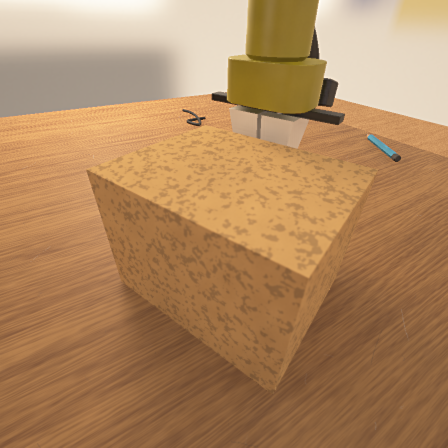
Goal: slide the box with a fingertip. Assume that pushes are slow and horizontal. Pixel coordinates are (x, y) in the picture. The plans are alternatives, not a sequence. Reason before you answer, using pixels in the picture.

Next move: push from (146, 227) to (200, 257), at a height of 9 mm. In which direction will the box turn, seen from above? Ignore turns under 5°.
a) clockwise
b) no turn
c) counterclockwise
Center of mass: (232, 232)
Looking along the push, its line passes 2 mm right of the center of mass.
That leaves almost no lever to turn it.
Answer: b

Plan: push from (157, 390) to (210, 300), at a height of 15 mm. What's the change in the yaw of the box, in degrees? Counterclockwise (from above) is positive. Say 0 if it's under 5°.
Center of mass: (232, 232)
The line of the push goes through the center of mass.
That leaves almost no lever to turn it.
Answer: 0

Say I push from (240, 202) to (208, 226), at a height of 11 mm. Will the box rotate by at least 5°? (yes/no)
Center of mass: (232, 232)
Looking along the push, its line passes 49 mm right of the center of mass.
Pushing on the right turns it counterclockwise.
Answer: yes

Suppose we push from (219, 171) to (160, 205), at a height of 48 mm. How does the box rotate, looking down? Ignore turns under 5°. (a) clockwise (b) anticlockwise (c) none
Center of mass: (232, 232)
Looking along the push, its line passes 67 mm right of the center of mass.
Pushing on the right turns it counterclockwise.
Answer: b

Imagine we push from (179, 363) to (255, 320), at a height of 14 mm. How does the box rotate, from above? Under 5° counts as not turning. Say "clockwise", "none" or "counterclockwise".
Center of mass: (232, 232)
Looking along the push, its line passes 48 mm right of the center of mass.
Pushing on the right turns it counterclockwise.
Answer: counterclockwise
